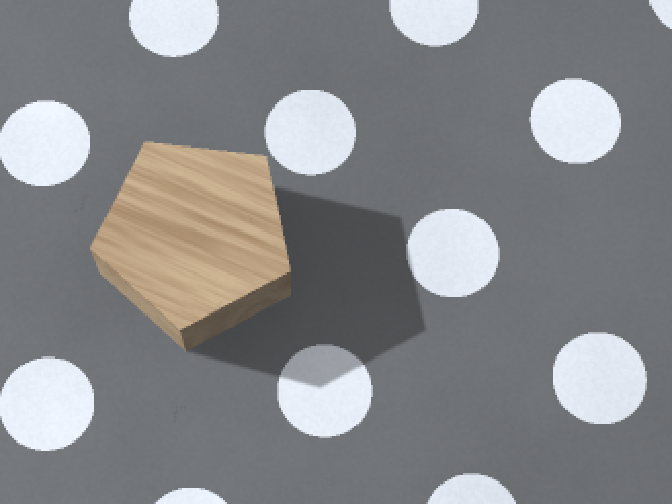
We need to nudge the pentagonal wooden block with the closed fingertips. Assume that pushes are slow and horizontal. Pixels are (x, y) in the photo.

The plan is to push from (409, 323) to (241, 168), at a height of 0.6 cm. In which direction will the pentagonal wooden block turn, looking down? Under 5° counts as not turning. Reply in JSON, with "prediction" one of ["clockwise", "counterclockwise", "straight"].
{"prediction": "counterclockwise"}
